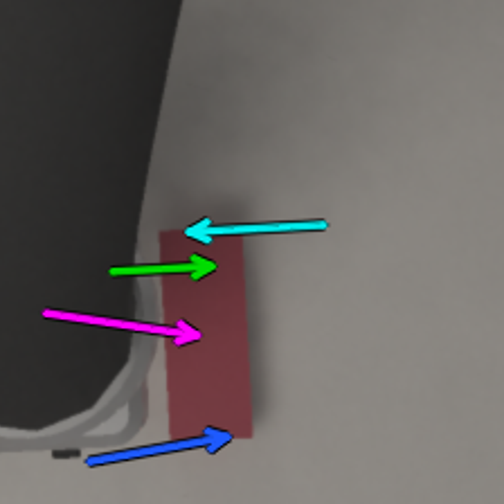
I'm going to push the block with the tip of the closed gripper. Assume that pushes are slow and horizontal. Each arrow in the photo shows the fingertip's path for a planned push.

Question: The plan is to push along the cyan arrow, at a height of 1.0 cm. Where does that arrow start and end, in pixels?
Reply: From (323, 224) to (189, 232)

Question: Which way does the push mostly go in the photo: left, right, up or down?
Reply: left

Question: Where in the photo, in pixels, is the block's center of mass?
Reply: (205, 334)

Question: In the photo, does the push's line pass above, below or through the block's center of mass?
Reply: Above it

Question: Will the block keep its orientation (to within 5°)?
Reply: No.
